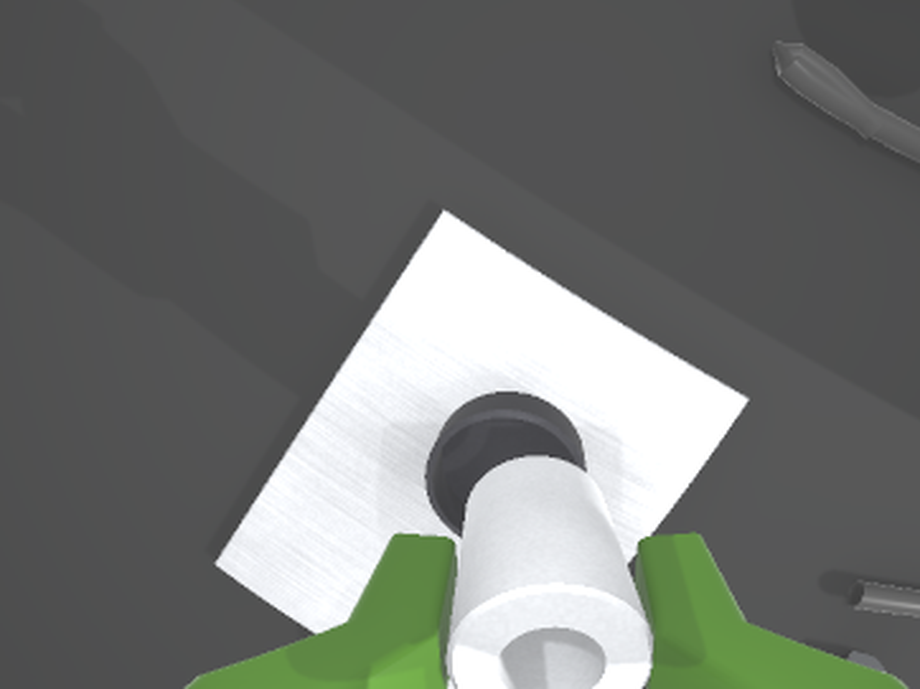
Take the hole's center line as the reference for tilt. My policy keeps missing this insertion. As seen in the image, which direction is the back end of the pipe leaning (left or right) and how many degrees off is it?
Right, 3 degrees

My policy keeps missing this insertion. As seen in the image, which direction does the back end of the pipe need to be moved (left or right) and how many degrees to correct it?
Left, 3 degrees

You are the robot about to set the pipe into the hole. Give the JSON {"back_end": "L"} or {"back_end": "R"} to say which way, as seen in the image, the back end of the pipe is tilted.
{"back_end": "R"}

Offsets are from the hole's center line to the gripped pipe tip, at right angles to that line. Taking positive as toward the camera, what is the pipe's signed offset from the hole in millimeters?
-3.6 mm

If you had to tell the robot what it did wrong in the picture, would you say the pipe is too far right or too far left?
I'd say it's too far right.

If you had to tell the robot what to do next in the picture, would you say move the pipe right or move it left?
I'd say move it left.

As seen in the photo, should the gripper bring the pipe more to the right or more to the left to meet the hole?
It should bring it more to the left.
